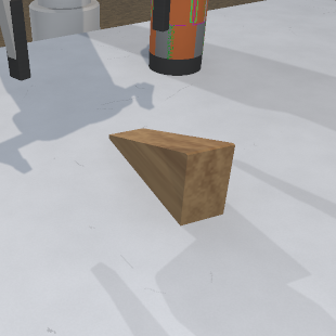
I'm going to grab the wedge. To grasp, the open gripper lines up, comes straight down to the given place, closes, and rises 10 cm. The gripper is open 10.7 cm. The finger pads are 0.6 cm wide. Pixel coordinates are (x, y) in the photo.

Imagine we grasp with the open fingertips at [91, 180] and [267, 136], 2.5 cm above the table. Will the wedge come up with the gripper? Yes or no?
Yes
